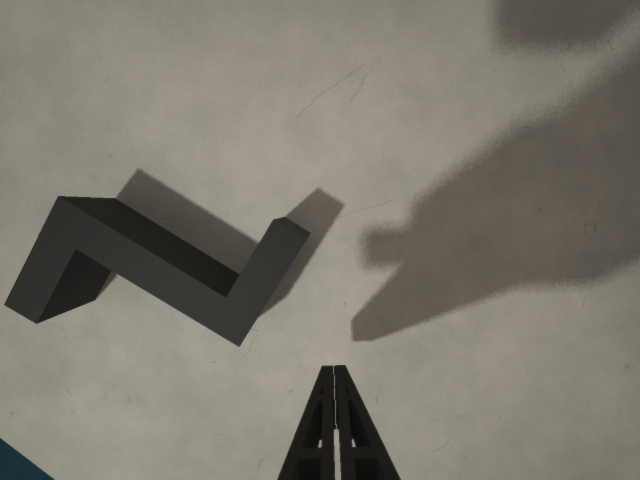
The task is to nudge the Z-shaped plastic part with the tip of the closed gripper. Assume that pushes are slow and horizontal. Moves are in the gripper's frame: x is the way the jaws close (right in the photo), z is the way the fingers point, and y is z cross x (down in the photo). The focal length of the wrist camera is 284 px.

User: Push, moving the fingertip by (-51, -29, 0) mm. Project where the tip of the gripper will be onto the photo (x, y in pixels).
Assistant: (214, 317)

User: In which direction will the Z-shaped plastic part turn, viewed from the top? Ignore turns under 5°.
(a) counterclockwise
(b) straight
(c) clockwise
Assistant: b
